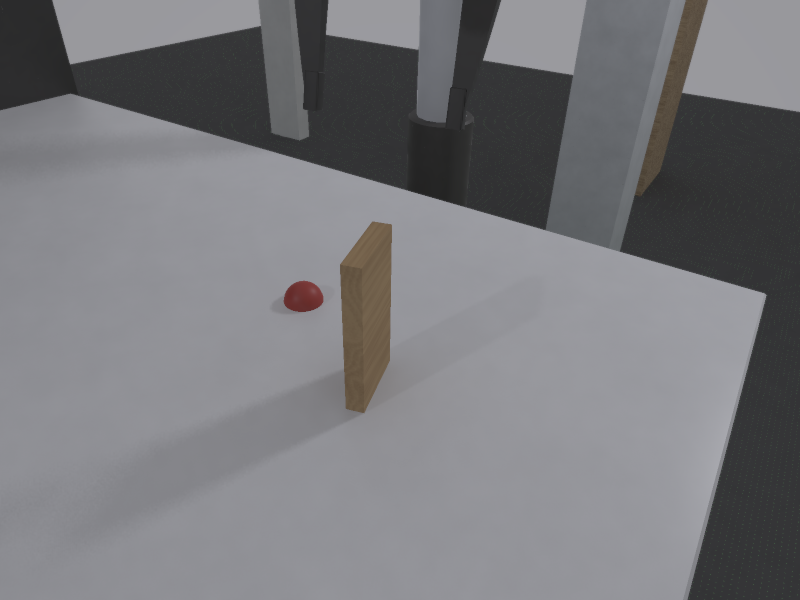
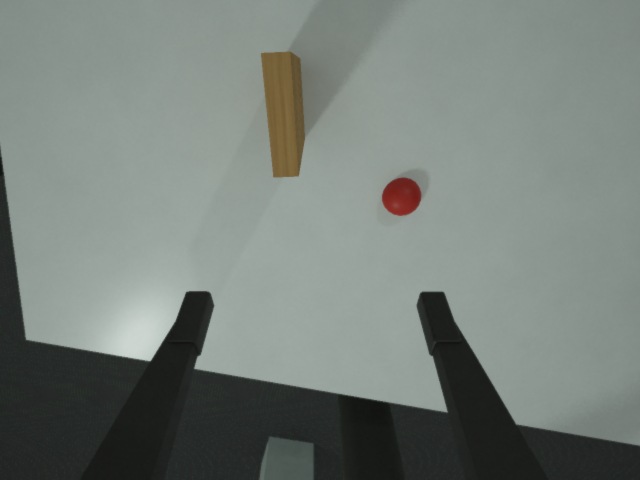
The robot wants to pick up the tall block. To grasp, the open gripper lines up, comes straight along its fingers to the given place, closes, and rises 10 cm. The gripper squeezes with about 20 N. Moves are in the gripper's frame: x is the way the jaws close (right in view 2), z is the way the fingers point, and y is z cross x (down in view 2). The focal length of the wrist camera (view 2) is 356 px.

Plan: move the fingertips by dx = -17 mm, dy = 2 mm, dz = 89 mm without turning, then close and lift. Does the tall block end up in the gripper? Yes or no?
No

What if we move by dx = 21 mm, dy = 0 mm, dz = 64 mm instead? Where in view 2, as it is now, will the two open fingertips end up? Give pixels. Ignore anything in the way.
(278, 206) and (430, 206)

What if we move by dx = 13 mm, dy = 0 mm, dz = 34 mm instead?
(256, 242) and (429, 243)
